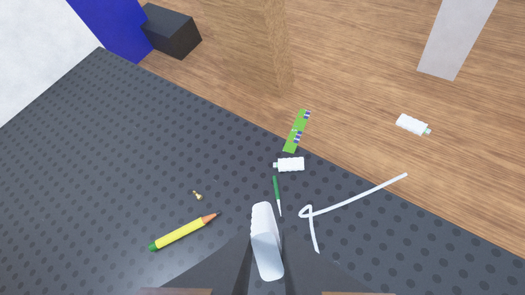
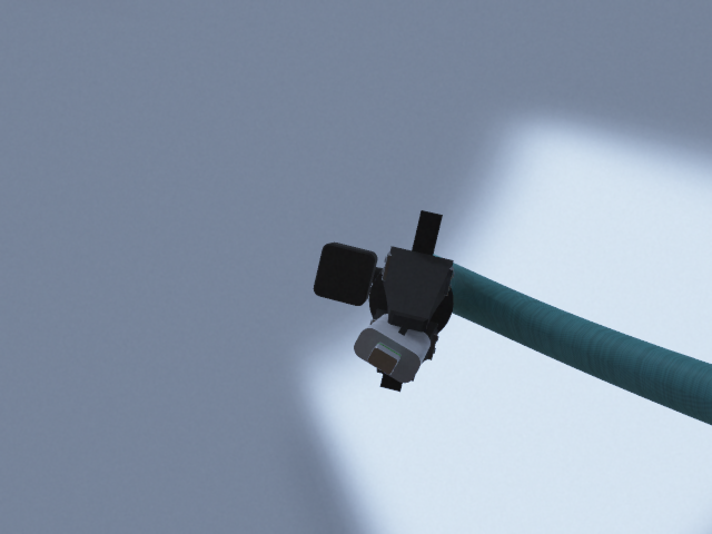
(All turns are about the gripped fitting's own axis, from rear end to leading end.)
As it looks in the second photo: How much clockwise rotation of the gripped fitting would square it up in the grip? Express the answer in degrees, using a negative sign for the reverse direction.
-16
